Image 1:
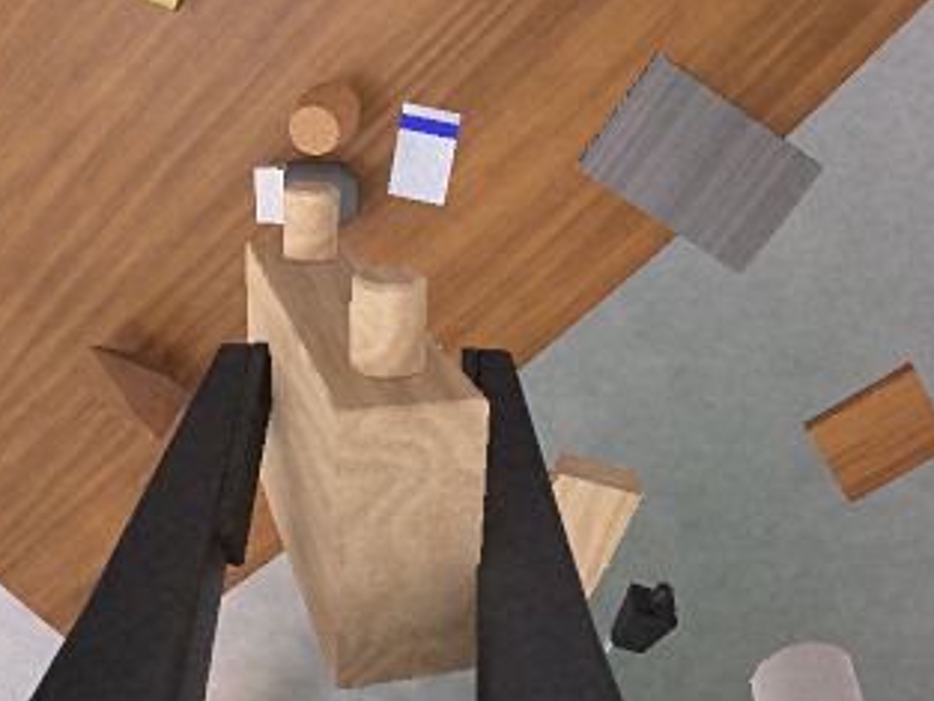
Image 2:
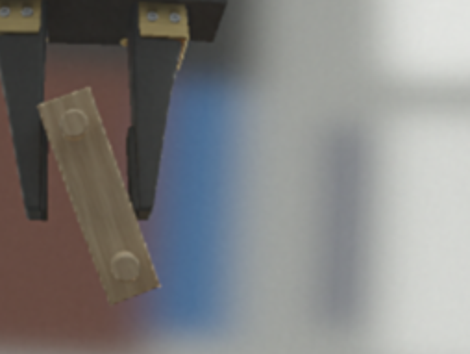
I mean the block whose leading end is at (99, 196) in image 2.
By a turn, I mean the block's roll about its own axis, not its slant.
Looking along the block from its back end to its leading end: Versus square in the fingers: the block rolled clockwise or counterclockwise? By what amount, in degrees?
20.5 degrees clockwise

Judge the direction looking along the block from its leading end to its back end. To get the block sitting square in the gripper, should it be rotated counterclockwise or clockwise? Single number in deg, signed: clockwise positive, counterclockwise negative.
20.5

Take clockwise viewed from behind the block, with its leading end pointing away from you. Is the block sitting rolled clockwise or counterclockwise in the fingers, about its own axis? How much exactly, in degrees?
20.5 degrees clockwise
